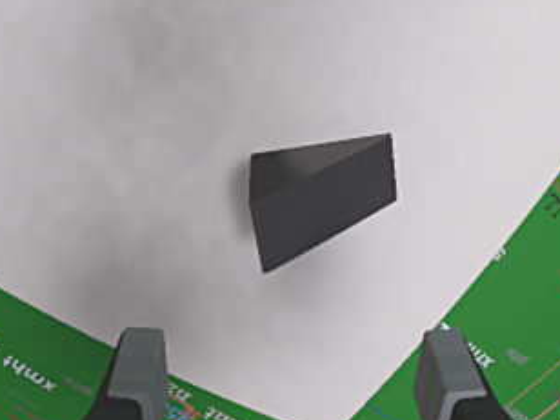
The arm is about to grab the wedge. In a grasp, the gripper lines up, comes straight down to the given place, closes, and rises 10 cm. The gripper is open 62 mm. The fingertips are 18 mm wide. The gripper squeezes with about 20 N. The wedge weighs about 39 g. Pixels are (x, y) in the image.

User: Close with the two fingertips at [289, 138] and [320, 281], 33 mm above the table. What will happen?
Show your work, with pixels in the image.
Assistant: Way in: clear.
The fingers overlap it by 6 mm from their tips.
Width at the pads: 30 mm
Once gripped, the pads press on it head-on.
Weight: about 39 g
Center of mass: [307, 195], 7 mm horizontally from the middle of where it's gripped
The pads can hold that.
Answer: It's held firmly, and lifts cleanly.
